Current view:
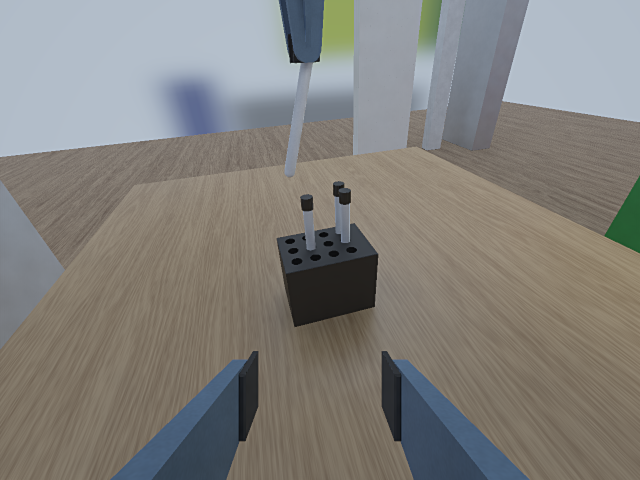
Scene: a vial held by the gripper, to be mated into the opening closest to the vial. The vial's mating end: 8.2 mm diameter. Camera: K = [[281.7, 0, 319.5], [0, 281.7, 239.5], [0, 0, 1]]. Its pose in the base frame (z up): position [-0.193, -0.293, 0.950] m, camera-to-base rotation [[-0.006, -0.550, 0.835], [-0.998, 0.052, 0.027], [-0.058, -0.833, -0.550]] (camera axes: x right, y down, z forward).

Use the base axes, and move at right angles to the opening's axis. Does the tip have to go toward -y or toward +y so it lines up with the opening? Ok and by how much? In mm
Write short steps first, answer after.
Move to the right ≈ -4.1 mm, along [0.14, -0.99, 0.00]
Move away from the viewer ≈ 0.2 mm, along [0.99, 0.14, 0.00]
y: -4.1 × -0.99 + 0.2 × 0.14 = 4.1 mm
So: +y, 4.1 mm

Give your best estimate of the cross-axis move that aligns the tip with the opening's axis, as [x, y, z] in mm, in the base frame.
[-0.3, 4.1, 0.0]

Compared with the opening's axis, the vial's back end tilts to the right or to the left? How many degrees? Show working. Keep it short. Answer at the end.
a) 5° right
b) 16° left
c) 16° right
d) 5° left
Tip at (288, 177)
50 mm back along its center line: (299, 106)
If it were straight, that would be at (279, 105)
The difference has a component of 20.4 px to the right
At about 1.45 px/mm, that's 20.4 / 1.45 = 14.1 mm
Its back end leans asin(14.1 / 50) = 16° that way, so its tip points to the left
So: c

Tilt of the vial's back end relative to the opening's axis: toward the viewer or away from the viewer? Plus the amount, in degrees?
away, 12°

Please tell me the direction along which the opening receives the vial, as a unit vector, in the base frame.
[0.00, 0.00, -1.00]
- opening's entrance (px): (293, 250)
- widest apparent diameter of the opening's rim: 11 px
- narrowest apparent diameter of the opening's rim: 6 px
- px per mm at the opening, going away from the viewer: 0.6
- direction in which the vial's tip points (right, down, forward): [-0.19, 0.93, 0.32]
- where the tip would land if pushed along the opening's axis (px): (297, 250)
